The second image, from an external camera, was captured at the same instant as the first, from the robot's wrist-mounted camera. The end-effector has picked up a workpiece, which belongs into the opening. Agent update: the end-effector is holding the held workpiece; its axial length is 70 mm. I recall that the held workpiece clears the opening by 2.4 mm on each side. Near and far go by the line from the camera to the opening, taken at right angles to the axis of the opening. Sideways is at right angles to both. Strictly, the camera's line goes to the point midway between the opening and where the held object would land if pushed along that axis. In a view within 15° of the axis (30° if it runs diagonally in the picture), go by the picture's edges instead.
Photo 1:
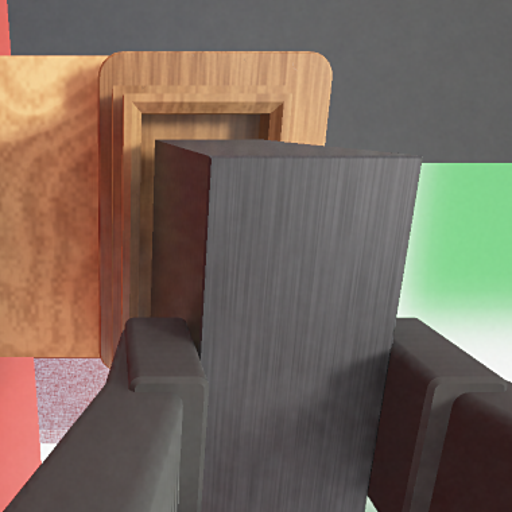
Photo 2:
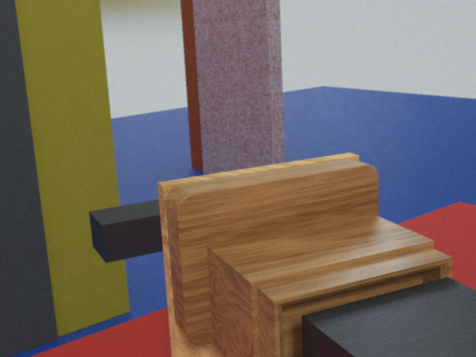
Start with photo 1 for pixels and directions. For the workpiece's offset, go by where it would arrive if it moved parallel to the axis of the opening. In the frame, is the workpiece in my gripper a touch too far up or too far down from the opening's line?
down
